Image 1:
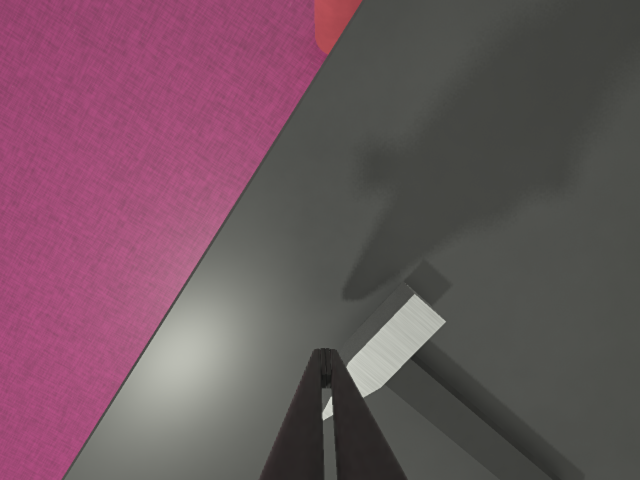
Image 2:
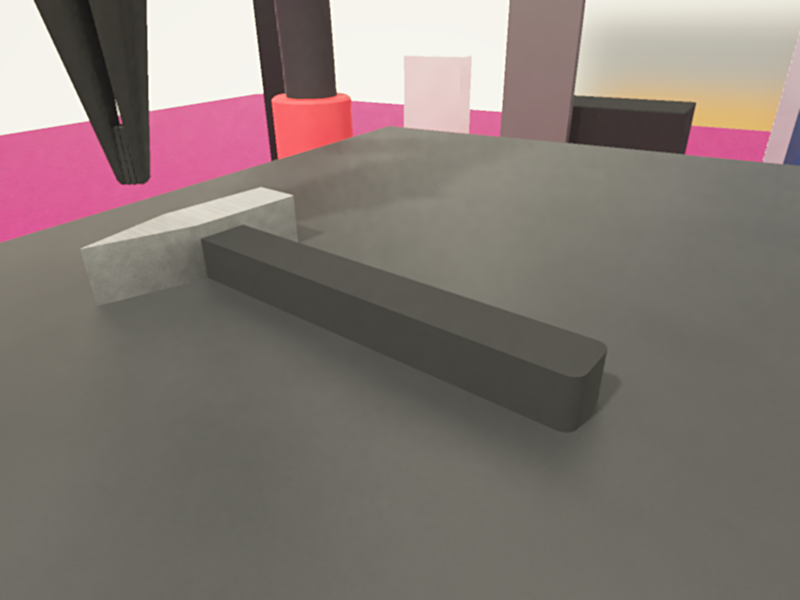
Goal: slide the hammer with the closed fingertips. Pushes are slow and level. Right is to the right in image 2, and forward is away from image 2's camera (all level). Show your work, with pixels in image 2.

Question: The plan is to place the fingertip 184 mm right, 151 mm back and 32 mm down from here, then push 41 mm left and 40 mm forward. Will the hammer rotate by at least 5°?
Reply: Center of mass: (227, 242)
Path: (678, 481) to (480, 382)
The line of the push goes through the center of mass.
That leaves almost no lever to turn it.
Answer: No
